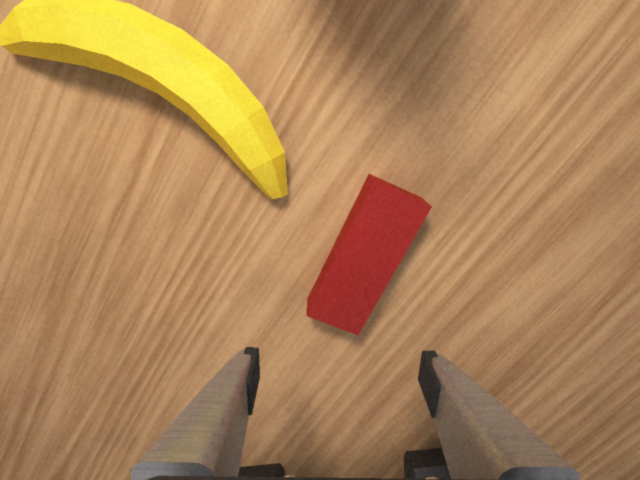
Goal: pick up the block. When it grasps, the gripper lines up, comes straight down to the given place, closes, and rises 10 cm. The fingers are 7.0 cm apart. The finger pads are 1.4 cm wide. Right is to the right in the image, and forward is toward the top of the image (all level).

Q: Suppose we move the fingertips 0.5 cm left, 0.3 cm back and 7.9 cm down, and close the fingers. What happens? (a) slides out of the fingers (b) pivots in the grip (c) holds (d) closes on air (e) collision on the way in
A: e
